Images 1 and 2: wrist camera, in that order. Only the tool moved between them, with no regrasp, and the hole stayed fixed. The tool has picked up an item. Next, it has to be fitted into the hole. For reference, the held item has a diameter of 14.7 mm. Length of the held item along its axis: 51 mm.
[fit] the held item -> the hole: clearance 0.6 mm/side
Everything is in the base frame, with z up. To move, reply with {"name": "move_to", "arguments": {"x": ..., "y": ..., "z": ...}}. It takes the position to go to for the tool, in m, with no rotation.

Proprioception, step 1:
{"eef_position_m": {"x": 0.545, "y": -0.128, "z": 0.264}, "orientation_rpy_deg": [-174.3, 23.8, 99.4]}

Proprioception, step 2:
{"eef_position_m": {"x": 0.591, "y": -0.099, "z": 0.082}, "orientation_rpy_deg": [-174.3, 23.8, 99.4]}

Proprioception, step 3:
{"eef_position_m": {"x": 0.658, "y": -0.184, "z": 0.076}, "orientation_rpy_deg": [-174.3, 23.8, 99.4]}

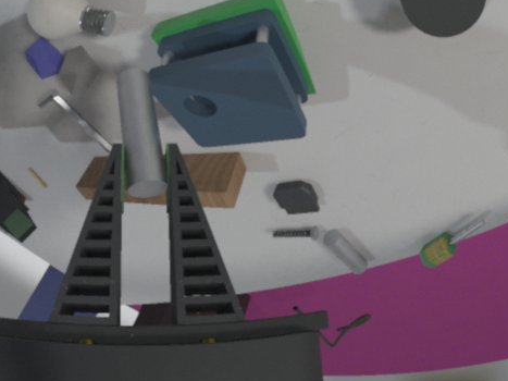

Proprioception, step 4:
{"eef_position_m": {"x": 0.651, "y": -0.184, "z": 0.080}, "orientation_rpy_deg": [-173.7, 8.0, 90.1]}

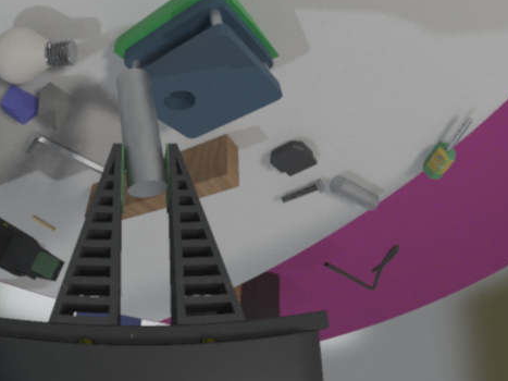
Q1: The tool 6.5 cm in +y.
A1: {"name": "move_to", "arguments": {"x": 0.651, "y": -0.119, "z": 0.080}}
